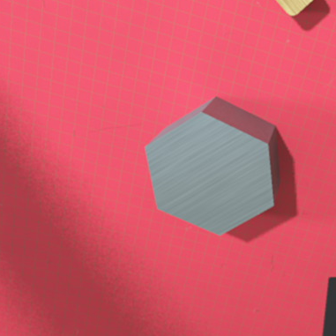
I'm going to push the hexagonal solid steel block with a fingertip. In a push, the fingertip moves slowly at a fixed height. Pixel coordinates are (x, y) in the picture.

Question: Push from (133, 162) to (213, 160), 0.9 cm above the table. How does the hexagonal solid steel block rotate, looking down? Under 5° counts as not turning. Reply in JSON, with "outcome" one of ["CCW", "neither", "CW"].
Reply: {"outcome": "neither"}
